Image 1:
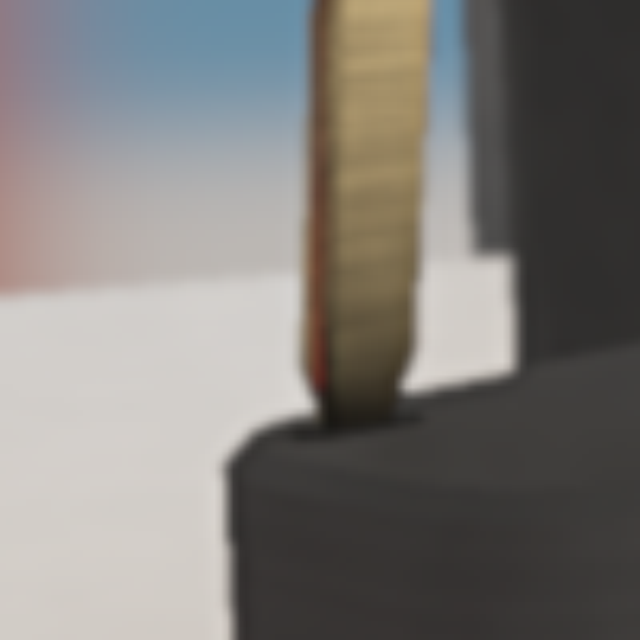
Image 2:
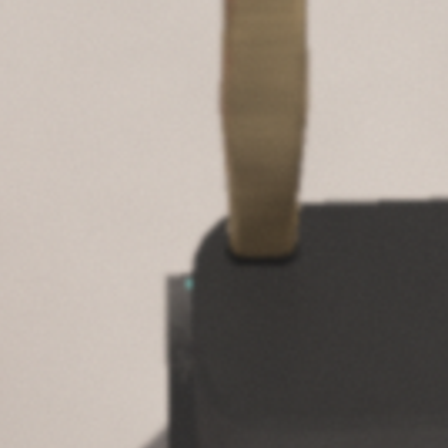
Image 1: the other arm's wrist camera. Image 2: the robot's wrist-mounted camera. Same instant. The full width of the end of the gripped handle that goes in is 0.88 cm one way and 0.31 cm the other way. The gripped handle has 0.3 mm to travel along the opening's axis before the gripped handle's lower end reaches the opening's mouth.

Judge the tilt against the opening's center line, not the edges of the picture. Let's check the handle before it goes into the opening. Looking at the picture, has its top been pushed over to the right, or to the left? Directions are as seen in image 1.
Right

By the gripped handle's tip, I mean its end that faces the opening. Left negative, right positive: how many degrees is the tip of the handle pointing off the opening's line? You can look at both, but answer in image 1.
-4°

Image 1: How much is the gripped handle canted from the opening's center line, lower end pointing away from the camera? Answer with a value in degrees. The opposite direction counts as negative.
8

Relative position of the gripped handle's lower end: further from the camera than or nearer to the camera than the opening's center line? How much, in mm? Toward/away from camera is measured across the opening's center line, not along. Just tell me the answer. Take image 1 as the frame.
0.0 mm

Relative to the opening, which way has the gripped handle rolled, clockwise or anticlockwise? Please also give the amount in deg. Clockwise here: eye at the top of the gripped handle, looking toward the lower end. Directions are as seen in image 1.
Clockwise, 2°

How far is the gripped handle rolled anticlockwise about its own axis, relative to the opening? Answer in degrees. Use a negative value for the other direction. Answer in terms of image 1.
-2

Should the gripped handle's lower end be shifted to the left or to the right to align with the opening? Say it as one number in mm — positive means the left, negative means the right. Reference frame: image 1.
0.0
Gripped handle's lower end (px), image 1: (356, 421)
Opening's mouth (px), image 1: (355, 426)
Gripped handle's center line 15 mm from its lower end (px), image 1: (364, 187)
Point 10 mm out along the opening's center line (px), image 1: (349, 268)
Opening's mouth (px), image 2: (262, 250)
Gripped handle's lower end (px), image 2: (262, 250)
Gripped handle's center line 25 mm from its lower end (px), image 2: (263, 203)
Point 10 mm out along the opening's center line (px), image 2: (264, 222)
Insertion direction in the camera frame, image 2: [0.00, 0.43, 0.90]
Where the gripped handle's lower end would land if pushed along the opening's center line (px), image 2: (262, 250)
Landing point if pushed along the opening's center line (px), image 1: (356, 426)
